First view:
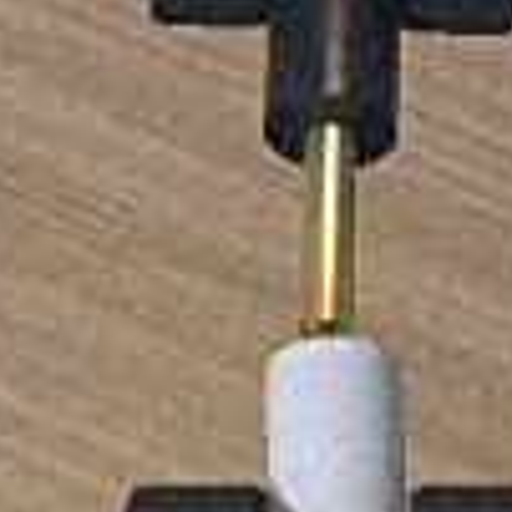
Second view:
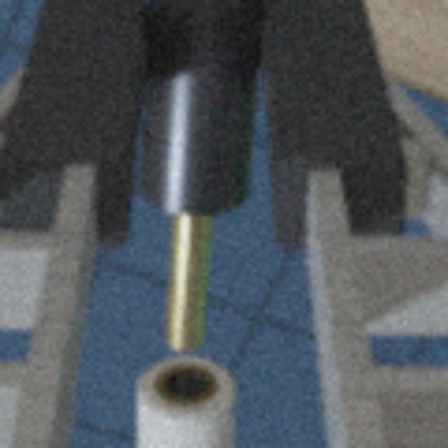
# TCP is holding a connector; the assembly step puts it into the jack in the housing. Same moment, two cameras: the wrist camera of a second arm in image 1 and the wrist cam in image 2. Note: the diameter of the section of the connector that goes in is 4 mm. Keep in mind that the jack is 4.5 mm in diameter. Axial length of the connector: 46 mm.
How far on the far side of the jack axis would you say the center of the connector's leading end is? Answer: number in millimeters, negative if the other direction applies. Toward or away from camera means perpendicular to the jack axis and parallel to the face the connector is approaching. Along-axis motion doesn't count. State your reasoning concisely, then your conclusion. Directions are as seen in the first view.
The first view: tip at (326, 339), jack at (333, 364)
The second view: tip at (184, 343), jack at (186, 384)
Let g be the gap along the axis, d the offset away from the first view's camera, and s the offset to the right in the first view
s ≈ -0.5 mm
In the first view it looks 1.8 mm out along the axis: 0.89 g - 0.45 d = 1.8
In the second view it looks 4.0 mm out along the axis: 0.78 g + 0.62 d - 0.07 s = 4.0
Solving: g = 3.2 mm, d = 2.4 mm
Answer: 2.4
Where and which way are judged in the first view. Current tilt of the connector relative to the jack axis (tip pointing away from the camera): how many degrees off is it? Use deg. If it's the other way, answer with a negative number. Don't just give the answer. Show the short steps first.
Tip at (326, 339)
20 mm back along its center line: (331, 112)
If it were straight, that would be at (319, 111)
The difference has a component of 0.4 px further from the camera
At about 7.26 px/mm, that's 0.4 / 7.26 = 0.1 mm
Its tail end leans asin(0.1 / 20) = 0° that way
Answer: 0
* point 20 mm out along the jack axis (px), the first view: (326, 129)
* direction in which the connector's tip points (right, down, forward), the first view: [-0.02, 0.90, -0.43]
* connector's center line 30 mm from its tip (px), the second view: (202, 73)
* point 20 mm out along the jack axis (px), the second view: (188, 210)
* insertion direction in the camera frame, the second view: [-0.02, 0.93, 0.37]
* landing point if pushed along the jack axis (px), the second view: (184, 369)
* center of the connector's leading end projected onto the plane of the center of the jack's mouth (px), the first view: (327, 378)
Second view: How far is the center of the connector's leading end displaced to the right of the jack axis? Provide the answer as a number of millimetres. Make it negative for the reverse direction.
-0.2
